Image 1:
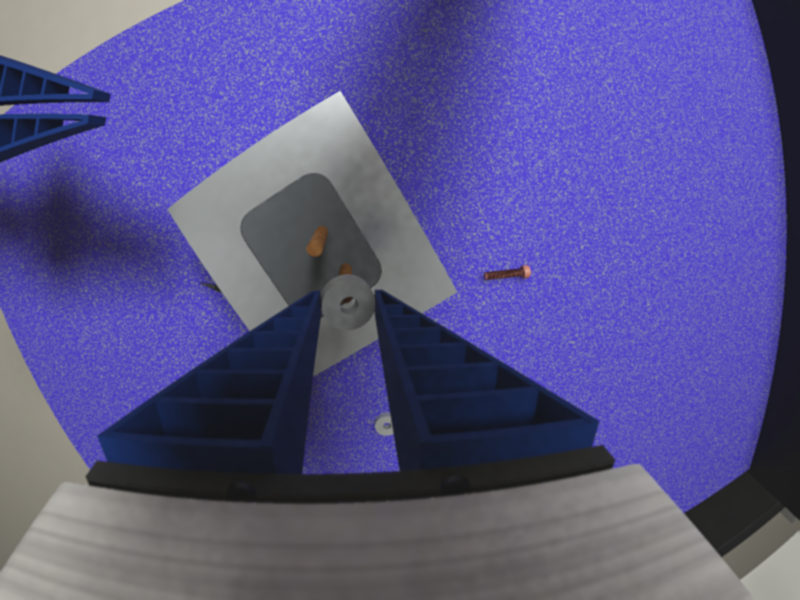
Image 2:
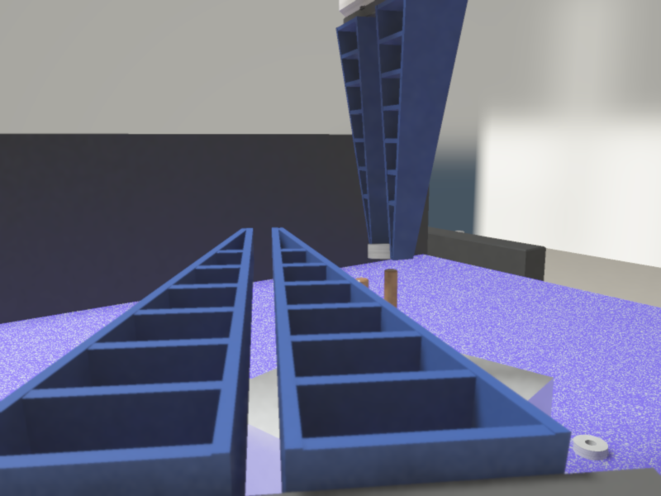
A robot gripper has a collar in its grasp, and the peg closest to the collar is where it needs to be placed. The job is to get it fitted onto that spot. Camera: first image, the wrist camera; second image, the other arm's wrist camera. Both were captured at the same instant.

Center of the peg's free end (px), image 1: (345, 296)
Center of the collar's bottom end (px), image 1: (346, 299)
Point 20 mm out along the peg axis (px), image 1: (345, 310)
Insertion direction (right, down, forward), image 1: [-0.11, -0.31, 0.94]
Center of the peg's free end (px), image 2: (391, 269)
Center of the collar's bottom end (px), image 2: (390, 258)
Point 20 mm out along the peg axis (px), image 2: (391, 233)
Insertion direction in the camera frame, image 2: [0.00, 0.98, 0.19]
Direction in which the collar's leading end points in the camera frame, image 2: [0.00, 1.00, 0.02]
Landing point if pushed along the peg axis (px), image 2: (389, 269)
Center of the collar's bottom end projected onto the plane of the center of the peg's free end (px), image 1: (346, 295)

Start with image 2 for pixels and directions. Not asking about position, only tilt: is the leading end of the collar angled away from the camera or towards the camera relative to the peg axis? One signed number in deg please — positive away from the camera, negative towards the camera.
-10

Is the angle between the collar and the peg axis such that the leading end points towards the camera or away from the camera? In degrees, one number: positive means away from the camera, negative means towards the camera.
-10

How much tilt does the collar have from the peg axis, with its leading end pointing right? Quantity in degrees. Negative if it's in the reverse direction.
1

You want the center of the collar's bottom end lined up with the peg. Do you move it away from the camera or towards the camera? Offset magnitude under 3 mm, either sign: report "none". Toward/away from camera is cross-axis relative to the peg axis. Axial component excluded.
none
